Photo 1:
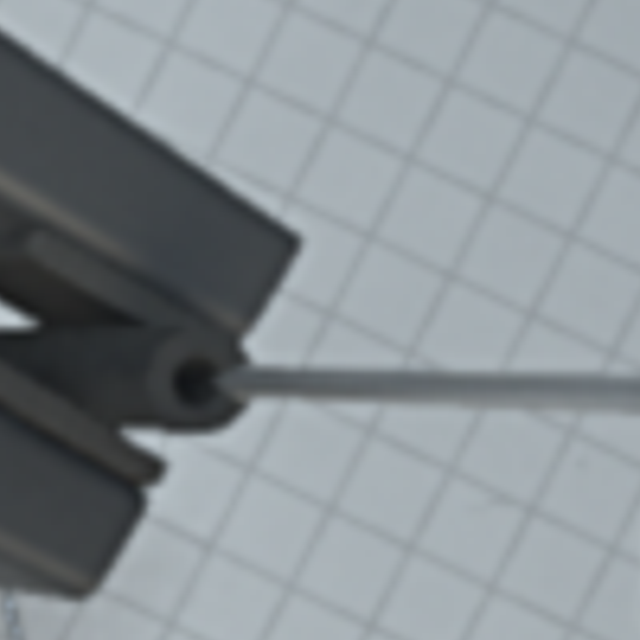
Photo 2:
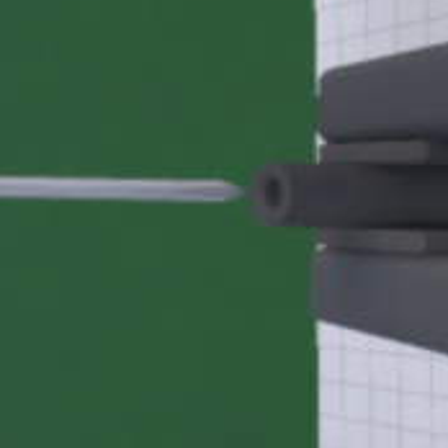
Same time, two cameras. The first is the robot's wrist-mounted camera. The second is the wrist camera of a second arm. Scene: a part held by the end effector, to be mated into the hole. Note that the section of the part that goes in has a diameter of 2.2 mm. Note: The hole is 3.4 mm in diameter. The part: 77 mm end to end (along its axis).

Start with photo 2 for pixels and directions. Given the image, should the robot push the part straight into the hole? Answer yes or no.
Yes. It's lined up and straight, so push it straight in.
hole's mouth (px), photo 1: (201, 381)
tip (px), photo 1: (216, 381)
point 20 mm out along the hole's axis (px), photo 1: (378, 385)
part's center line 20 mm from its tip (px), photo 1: (397, 387)
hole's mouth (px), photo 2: (269, 194)
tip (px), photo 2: (249, 192)
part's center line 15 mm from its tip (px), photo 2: (115, 189)
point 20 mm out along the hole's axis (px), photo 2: (92, 190)
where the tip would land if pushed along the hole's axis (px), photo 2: (271, 192)
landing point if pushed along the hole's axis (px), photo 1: (195, 381)
